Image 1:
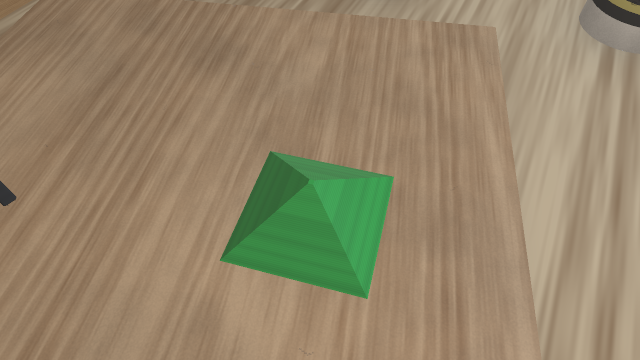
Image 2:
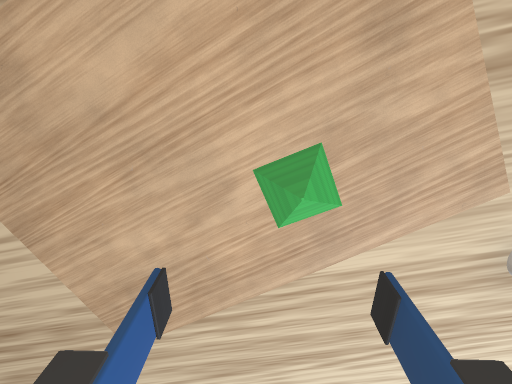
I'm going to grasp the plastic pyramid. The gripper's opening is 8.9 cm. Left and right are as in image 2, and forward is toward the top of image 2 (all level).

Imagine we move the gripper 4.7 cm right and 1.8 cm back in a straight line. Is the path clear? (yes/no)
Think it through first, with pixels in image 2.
Path of the gripper's tip: (271, 291) to (372, 324)
Height above the table: 10.9 cm to 10.9 cm
Nothing is in the way.
Answer: yes
